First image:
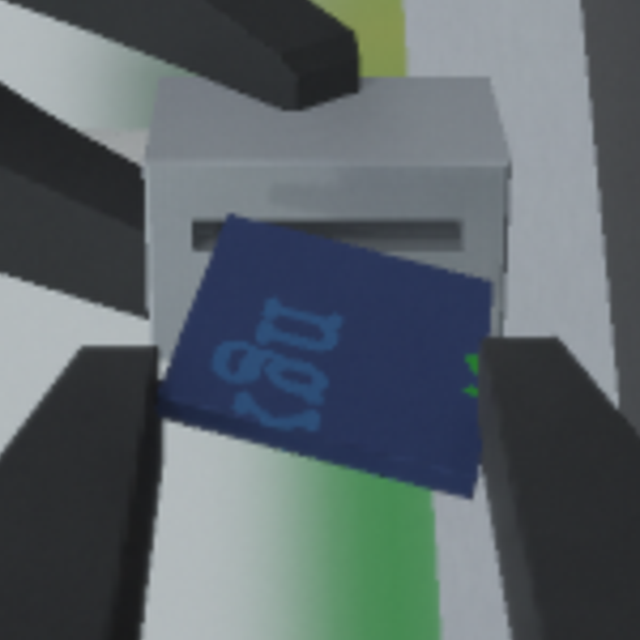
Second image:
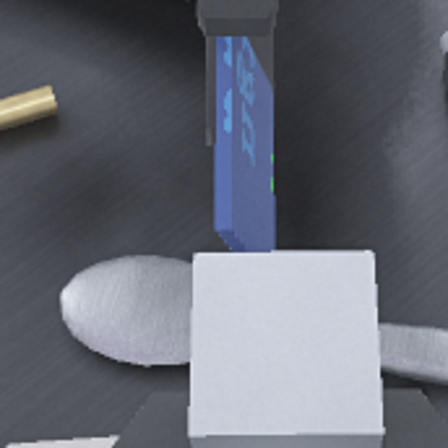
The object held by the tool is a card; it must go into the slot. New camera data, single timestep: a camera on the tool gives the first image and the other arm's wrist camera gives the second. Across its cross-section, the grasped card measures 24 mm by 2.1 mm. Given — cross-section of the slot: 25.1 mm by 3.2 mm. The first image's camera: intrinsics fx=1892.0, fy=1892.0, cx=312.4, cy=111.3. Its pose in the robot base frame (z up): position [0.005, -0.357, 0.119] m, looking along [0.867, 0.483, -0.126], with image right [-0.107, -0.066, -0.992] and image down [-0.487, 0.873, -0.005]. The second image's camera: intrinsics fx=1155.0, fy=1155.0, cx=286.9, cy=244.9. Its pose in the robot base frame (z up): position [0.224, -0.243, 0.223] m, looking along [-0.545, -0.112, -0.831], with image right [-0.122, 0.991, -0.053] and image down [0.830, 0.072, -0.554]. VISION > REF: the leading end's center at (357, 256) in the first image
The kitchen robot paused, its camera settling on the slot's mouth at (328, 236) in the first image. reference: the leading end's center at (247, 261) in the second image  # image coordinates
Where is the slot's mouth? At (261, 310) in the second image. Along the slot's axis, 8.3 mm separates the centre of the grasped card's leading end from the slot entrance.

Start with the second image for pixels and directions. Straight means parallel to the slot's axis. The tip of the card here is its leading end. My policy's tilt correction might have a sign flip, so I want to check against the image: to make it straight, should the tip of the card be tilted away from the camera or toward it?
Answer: The tip should be tilted toward the camera.
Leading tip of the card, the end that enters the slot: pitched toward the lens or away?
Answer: Away
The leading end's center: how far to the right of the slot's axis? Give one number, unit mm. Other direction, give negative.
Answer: -2
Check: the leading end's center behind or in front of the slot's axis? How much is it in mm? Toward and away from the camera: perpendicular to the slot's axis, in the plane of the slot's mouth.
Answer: Behind, 2 mm
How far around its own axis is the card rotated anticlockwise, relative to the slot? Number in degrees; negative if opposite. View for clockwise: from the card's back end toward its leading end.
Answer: -12.5
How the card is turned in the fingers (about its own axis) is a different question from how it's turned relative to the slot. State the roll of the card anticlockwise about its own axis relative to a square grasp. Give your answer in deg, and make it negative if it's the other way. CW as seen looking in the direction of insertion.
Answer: -13.9
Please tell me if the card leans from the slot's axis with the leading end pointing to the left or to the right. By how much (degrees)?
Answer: Right, 0.3°
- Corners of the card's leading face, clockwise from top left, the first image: (228, 211), (493, 280), (487, 300), (223, 232)
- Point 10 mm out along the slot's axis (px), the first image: (330, 285)
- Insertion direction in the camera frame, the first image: [-0.01, -0.37, 0.93]
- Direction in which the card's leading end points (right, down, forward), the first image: [0.12, -0.36, 0.92]
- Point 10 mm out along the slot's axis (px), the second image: (261, 241)
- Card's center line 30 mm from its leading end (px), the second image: (246, 63)
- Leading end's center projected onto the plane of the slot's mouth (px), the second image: (247, 318)
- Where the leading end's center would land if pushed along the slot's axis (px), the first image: (355, 216)
